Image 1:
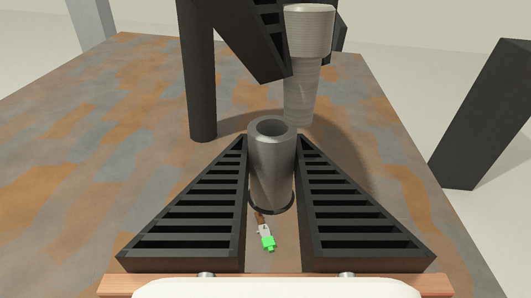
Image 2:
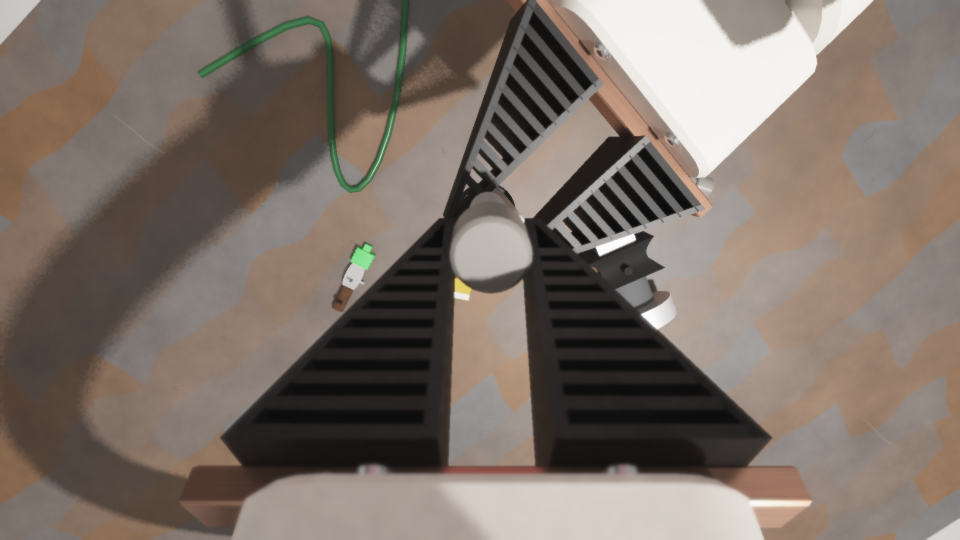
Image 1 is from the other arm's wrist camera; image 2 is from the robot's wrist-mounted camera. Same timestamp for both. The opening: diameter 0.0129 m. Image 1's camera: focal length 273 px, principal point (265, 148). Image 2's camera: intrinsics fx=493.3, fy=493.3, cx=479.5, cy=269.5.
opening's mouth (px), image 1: (272, 127)
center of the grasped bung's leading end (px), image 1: (297, 121)
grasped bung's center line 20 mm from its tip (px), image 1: (301, 67)
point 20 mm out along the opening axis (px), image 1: (273, 79)
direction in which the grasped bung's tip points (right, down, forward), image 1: [0.00, 0.85, 0.53]
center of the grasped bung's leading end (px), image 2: (488, 209)
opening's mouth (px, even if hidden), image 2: (497, 238)
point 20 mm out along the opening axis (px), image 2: (506, 257)
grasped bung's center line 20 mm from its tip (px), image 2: (489, 231)
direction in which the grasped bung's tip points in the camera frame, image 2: [0.00, -0.37, 0.93]
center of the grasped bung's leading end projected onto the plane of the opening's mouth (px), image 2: (486, 206)
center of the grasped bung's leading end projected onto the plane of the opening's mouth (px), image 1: (296, 133)

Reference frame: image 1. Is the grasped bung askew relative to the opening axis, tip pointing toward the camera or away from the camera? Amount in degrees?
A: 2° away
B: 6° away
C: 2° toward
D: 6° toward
D

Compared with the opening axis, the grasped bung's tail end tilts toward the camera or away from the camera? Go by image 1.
away

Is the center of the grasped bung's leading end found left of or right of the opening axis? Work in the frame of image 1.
right

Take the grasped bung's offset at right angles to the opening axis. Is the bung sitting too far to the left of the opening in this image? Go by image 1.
No

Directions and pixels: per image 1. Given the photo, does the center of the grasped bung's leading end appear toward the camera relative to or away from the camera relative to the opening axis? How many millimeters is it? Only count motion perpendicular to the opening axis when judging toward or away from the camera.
4 mm toward

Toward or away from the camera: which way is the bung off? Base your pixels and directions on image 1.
Toward the camera

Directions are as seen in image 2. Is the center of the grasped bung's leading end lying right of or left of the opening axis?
left

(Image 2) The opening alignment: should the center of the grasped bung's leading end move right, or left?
right

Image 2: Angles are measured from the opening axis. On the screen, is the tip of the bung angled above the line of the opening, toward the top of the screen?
Yes

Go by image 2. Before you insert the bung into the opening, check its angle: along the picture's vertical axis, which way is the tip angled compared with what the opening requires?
Up
